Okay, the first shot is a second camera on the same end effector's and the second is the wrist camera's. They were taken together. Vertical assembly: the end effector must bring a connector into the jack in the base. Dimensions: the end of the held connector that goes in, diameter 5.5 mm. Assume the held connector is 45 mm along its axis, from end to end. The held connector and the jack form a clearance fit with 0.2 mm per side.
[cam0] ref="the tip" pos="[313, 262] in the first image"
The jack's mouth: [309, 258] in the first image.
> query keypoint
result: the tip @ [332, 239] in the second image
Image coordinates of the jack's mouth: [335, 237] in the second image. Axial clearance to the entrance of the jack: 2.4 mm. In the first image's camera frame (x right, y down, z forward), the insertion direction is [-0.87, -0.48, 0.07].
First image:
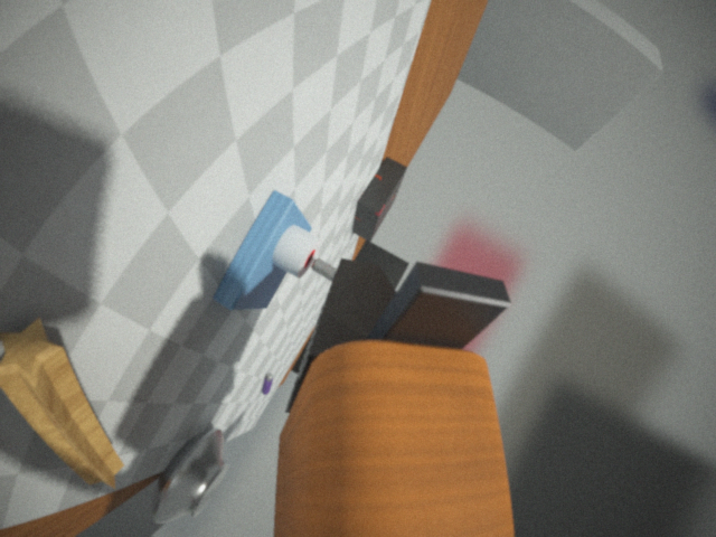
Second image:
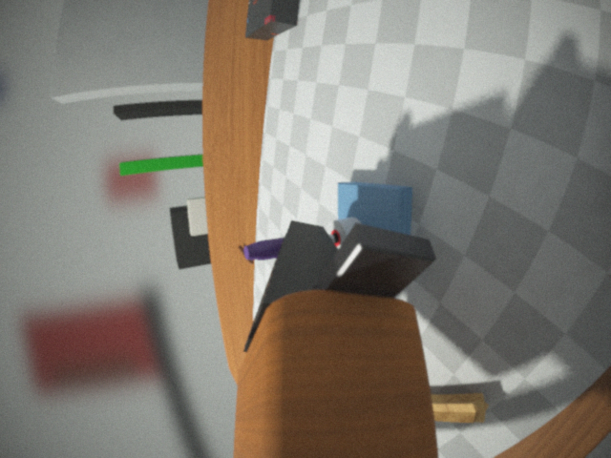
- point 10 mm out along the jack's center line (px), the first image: [331, 270]
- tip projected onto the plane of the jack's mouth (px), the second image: [336, 238]

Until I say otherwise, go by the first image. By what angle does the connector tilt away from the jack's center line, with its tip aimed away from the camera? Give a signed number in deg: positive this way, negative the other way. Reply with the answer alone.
-2.0
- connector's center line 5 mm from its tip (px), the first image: [324, 269]

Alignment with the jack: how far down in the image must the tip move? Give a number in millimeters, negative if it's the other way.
-0.6
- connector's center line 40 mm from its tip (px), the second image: [257, 251]
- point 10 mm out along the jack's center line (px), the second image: [319, 241]
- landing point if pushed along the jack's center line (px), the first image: [308, 260]
